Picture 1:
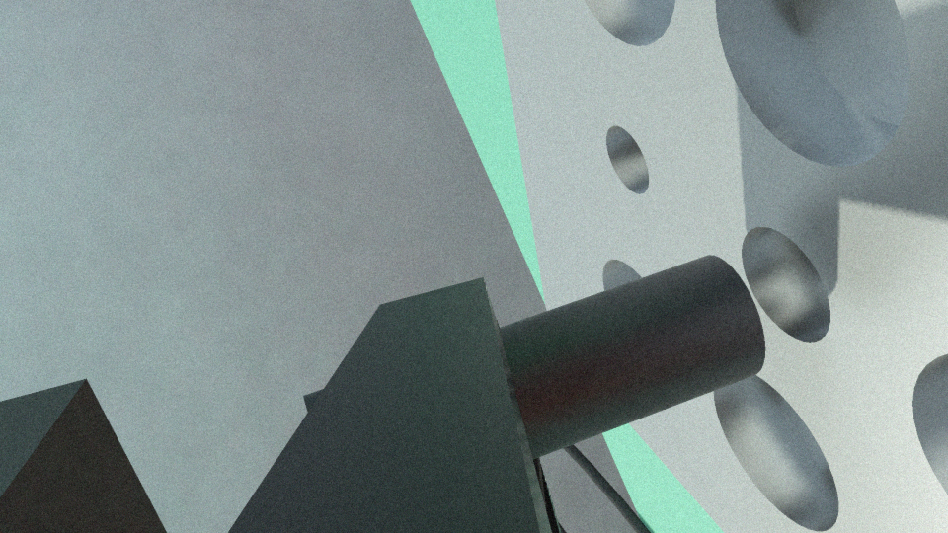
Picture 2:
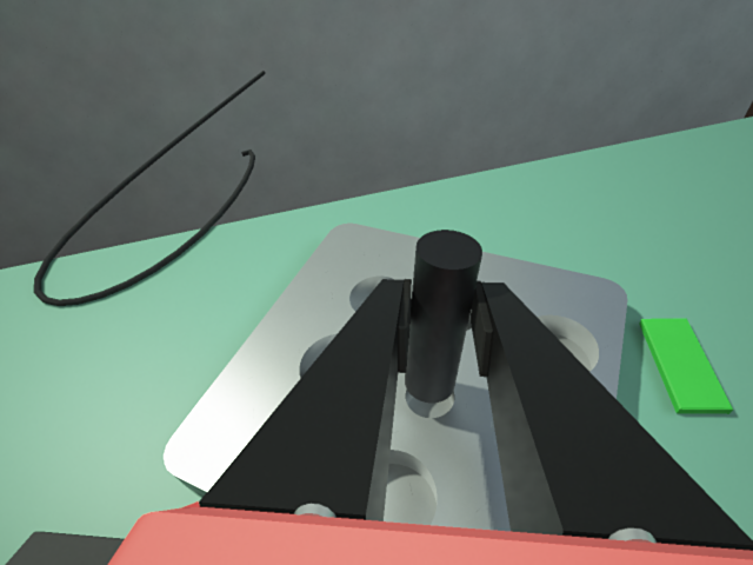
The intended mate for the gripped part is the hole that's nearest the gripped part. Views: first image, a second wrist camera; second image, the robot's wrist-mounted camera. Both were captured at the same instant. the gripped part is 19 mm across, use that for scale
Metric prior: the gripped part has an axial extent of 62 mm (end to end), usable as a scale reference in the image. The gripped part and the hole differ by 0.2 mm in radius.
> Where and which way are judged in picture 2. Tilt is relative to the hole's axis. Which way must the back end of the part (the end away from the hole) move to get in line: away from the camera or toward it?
Toward it
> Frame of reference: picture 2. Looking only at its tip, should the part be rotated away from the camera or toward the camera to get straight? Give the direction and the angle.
Away from the camera, 6°
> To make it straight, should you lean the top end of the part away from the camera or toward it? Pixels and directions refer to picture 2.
toward
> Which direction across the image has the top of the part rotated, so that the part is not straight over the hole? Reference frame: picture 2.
Right
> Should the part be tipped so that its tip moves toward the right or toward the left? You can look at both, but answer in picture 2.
Its tip should move toward the right.
